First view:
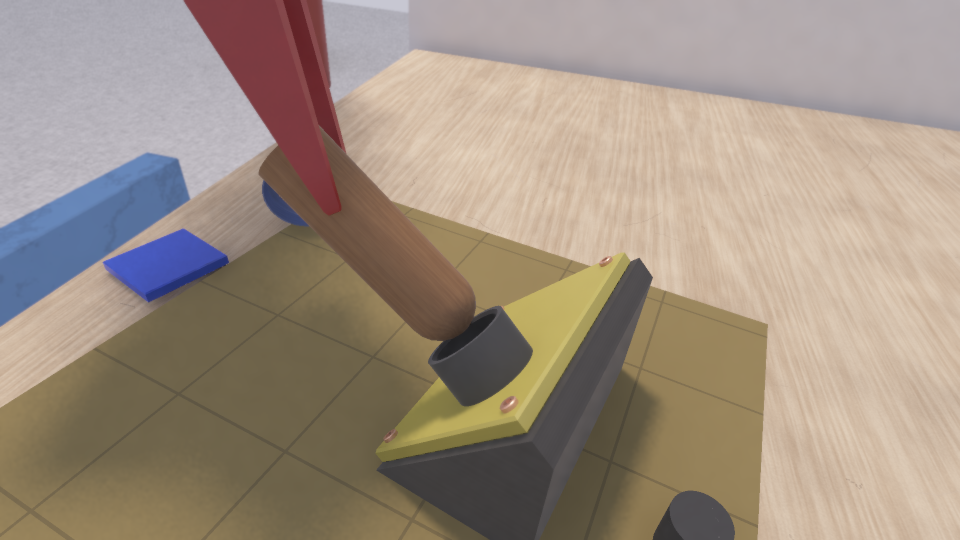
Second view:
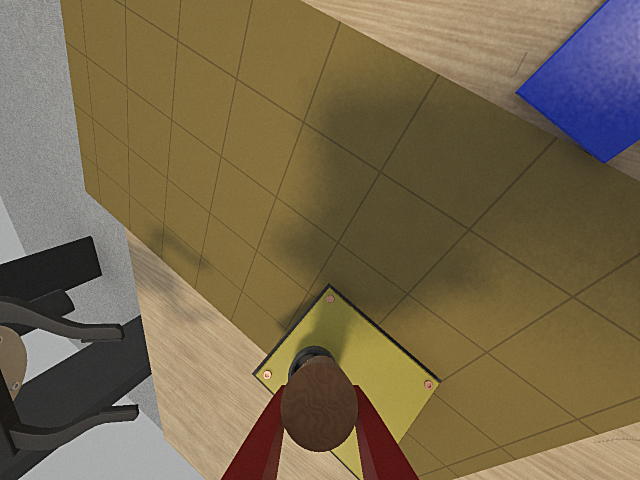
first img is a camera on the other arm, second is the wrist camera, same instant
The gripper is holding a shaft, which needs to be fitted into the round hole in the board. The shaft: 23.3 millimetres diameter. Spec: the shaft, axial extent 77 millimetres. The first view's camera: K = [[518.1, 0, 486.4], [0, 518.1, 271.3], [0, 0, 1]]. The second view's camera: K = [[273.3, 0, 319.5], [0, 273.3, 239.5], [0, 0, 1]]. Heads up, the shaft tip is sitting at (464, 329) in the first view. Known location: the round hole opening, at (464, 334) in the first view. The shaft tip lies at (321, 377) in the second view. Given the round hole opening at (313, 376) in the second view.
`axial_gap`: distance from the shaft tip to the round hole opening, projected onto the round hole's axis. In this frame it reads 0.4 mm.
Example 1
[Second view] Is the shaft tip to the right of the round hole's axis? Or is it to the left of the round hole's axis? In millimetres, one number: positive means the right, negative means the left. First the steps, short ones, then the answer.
Tip at (321, 377), round hole at (313, 376)
Gap along the axis ≈ 0.4 mm
Pushed straight in, it lands at (321, 376)
Its miss has a component of 7.7 px to the right
Scale that way ≈ 1.77 px/mm
Offset = 7.7 / 1.77 = 4.4 mm
Answer: 4.4
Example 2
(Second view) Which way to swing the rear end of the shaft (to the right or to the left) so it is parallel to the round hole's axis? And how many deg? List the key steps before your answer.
Tip at (321, 377)
50 mm back along its center line: (320, 391)
If it were straight, that would be at (321, 408)
The difference has a component of 1.5 px to the left
At about 2.57 px/mm, that's 1.5 / 2.57 = 0.6 mm
Its rear end leans asin(0.6 / 50) = 1° that way, so its tip points to the right
Answer: Right, 1 degree
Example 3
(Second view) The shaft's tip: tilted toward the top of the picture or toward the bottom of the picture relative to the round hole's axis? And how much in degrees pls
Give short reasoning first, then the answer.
Tip at (321, 377)
50 mm back along its center line: (320, 391)
If it were straight, that would be at (321, 408)
The difference has a component of 16.7 px toward the top of the picture
At about 2.87 px/mm, that's 16.7 / 2.87 = 5.8 mm
Its rear end leans asin(5.8 / 50) = 7° that way, so its tip points toward the bottom of the picture
Answer: Down, 7 degrees
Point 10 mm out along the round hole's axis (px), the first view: (445, 309)
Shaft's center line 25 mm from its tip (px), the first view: (409, 273)
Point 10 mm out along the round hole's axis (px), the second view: (313, 381)
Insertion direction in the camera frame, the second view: [0.00, 0.25, 0.97]
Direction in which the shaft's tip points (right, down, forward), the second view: [0.01, 0.36, 0.93]
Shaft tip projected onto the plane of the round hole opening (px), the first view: (465, 330)
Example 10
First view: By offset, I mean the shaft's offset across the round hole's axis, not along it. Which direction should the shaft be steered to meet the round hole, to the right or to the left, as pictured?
It should be steered to the left.
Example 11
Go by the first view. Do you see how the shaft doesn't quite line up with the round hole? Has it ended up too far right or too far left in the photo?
It's ended up too far right.
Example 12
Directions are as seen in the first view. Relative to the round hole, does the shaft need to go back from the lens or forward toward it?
Forward toward the lens, 4.3 mm.
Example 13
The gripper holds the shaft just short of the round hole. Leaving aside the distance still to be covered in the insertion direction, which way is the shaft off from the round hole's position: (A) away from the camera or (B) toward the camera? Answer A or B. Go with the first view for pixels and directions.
A
